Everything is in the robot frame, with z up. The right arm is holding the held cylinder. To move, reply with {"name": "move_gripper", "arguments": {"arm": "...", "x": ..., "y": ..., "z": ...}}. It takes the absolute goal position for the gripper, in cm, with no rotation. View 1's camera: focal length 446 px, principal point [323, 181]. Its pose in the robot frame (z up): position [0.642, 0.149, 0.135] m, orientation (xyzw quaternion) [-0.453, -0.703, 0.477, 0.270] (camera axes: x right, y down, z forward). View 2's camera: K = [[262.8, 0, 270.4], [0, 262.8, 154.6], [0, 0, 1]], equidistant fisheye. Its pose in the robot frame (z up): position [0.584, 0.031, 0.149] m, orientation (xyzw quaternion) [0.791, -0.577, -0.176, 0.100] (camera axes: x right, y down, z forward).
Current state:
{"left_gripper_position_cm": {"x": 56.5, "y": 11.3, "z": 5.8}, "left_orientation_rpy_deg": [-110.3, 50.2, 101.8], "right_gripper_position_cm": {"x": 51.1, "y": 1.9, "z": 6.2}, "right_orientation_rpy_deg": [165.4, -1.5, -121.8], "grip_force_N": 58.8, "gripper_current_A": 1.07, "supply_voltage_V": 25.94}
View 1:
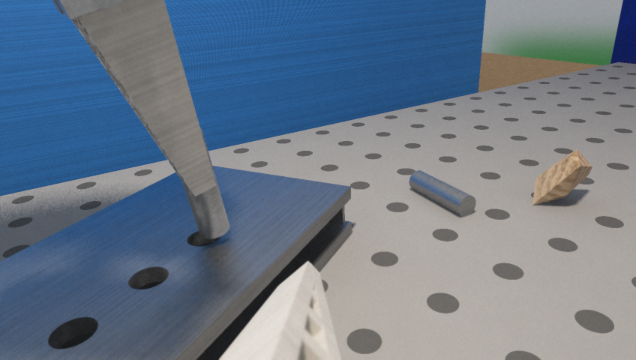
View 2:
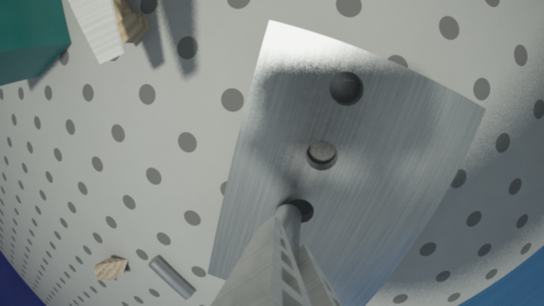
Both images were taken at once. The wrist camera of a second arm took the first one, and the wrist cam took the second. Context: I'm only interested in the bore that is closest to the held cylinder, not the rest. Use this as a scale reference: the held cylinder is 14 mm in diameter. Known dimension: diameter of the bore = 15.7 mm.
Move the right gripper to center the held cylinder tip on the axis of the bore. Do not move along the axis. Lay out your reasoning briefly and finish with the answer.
Now at {"x": 51.1, "y": 1.9, "z": 6.2}
Move by {"x": 0.2, "y": -0.5, "z": 0.0}
x: 51.1 + 0.2 = 51.3
y: 1.9 - 0.5 = 1.4
z: 6.2 + 0.0 = 6.2
Final answer: {"name": "move_gripper", "arguments": {"arm": "right", "x": 51.3, "y": 1.4, "z": 6.2}}

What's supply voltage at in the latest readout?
25.94 V
